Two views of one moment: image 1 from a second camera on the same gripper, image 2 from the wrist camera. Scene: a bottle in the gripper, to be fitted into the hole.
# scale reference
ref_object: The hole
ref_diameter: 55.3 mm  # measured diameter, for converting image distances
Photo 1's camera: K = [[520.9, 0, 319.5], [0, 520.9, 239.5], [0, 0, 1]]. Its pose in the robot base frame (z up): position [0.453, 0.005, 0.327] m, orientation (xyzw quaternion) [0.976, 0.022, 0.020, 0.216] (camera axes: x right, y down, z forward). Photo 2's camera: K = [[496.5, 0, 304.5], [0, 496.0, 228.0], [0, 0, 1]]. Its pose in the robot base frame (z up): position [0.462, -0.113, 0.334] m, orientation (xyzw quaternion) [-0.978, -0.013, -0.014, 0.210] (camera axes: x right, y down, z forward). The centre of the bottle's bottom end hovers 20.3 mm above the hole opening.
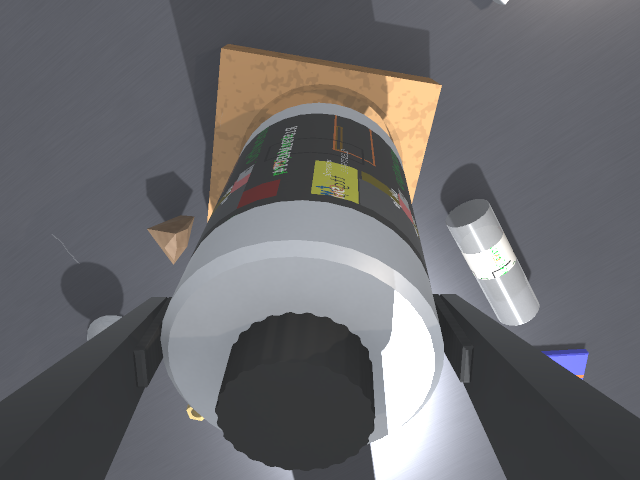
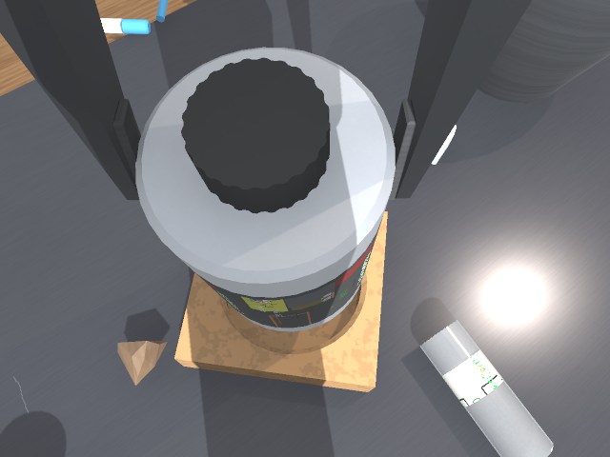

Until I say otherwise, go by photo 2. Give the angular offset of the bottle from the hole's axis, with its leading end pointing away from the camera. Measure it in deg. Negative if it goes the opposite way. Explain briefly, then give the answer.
If it were straight, the bottle would be seen about 21° from end-on
It's seen about 15° from end-on
Its rear end leans 21 - 15 = 6° towards the camera, so its leading end points away from the camera
So: 6

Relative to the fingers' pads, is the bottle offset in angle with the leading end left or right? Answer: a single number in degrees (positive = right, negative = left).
4

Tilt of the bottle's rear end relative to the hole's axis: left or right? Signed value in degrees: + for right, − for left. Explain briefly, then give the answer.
Leading end at (290, 256)
50 mm back along its center line: (278, 208)
If it were straight, that would be at (291, 190)
The difference has a component of 13.3 px left
At about 3.74 px/mm, that's 13.3 / 3.74 = 3.6 mm
Its rear end leans asin(3.6 / 50) = 4° that way, so its leading end points right
So: -4

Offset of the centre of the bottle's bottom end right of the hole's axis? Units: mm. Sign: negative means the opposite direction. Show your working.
Leading end at (290, 256), hole at (292, 278)
Gap along the axis ≈ 20.3 mm
Pushed straight in, it lands at (290, 275)
Its miss has a component of 2.4 px left
Scale that way ≈ 2.51 px/mm
Offset = 2.4 / 2.51 = 1.0 mm
So: -1.0

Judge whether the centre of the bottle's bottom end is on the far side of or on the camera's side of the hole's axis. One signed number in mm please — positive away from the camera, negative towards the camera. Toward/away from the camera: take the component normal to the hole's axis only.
1.4
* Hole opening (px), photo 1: (321, 169)
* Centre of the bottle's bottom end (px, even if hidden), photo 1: (320, 183)
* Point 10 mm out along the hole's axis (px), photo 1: (322, 177)
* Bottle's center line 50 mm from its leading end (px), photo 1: (311, 269)
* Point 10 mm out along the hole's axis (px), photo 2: (292, 270)
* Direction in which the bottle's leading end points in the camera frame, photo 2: [0.04, 0.31, 0.95]
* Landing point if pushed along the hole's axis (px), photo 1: (318, 165)

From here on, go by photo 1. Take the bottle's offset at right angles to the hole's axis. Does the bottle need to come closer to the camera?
No.
